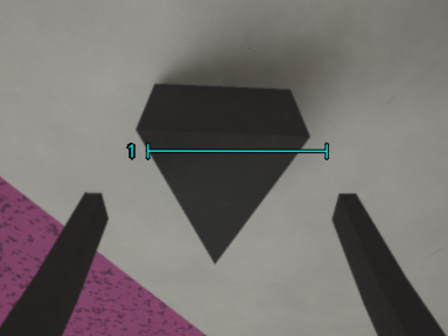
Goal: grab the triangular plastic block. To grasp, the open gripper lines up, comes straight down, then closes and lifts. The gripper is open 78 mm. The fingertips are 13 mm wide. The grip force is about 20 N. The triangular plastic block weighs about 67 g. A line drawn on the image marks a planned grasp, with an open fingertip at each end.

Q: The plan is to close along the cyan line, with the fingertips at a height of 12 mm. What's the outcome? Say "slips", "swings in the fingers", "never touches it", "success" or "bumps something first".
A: success
